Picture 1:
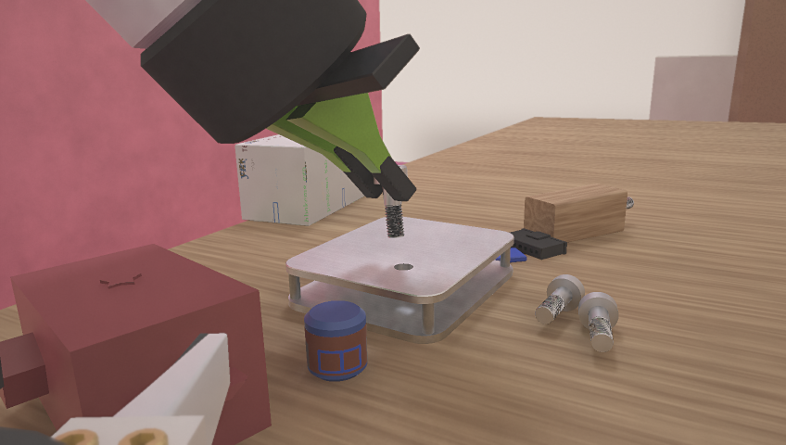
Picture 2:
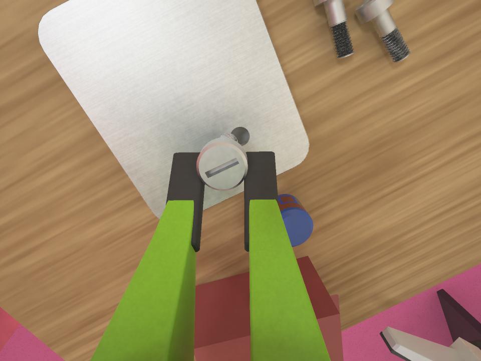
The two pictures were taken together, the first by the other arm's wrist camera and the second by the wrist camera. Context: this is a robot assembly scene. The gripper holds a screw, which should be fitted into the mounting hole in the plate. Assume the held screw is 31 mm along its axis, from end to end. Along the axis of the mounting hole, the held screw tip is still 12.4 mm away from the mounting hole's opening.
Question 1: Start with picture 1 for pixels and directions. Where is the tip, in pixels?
(396, 236)

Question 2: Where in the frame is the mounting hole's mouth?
(403, 266)

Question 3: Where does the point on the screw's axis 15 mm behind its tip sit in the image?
(392, 203)

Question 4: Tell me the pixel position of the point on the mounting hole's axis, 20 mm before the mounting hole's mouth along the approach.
(402, 223)

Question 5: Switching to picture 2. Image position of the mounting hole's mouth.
(240, 136)

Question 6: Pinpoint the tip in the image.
(227, 142)

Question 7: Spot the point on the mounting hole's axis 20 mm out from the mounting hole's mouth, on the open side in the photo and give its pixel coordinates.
(245, 147)

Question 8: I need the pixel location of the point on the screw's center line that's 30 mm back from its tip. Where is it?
(222, 167)

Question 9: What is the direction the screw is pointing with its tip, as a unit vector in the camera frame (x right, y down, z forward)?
[0.01, -0.35, 0.94]

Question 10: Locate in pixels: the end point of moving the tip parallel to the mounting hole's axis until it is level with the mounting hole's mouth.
(226, 135)

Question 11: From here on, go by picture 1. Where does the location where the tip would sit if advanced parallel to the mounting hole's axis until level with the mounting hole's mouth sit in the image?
(396, 262)

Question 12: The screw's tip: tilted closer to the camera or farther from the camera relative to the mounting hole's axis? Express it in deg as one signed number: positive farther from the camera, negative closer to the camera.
-6

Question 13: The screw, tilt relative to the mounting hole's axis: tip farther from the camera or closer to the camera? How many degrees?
Closer, 6°

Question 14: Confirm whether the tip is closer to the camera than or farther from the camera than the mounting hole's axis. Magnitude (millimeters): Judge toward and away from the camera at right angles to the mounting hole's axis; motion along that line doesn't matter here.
Farther, 5 mm
